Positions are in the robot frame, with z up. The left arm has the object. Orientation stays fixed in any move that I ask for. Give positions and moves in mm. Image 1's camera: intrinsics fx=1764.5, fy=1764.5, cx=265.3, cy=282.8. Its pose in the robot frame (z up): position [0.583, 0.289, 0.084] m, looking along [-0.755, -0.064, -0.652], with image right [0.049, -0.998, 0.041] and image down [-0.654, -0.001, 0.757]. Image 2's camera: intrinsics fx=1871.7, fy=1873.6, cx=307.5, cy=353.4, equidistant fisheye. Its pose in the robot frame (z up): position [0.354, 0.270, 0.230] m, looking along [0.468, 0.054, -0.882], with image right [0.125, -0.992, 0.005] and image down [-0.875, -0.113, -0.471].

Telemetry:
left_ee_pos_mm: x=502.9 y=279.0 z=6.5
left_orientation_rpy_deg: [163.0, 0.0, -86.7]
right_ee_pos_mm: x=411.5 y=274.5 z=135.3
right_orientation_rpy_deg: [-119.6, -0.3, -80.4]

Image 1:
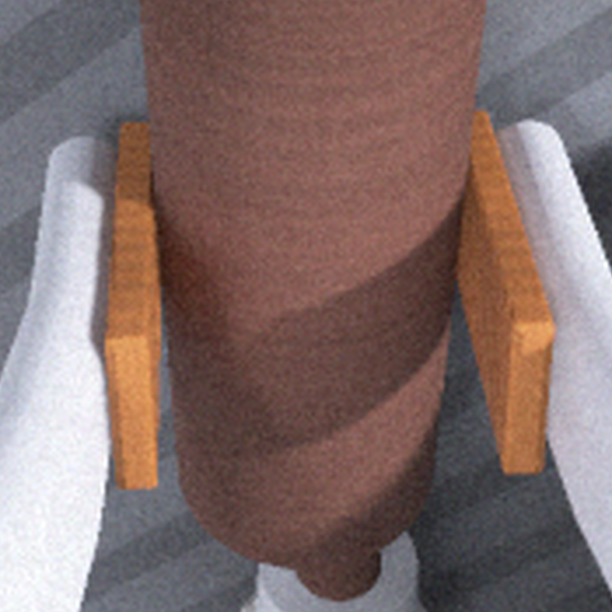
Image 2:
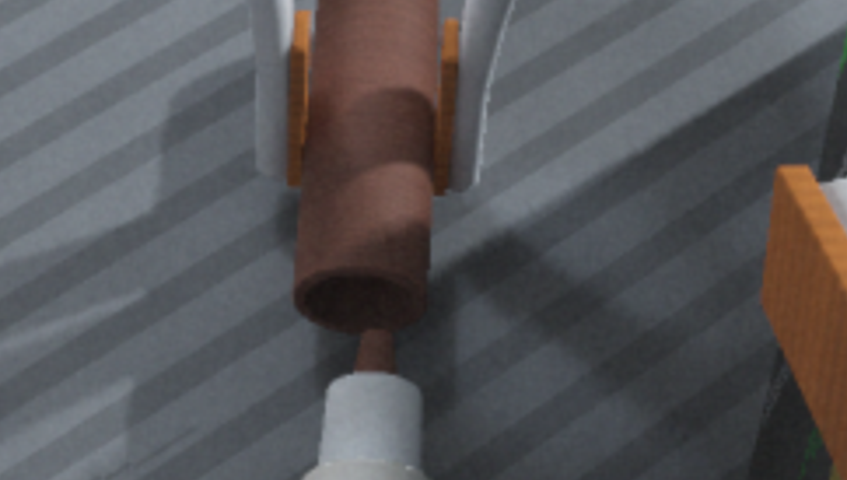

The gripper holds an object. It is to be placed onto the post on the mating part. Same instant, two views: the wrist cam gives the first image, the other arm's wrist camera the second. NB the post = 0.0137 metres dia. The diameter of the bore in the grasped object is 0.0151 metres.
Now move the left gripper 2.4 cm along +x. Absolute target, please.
x=526.9 y=279.0 z=6.5
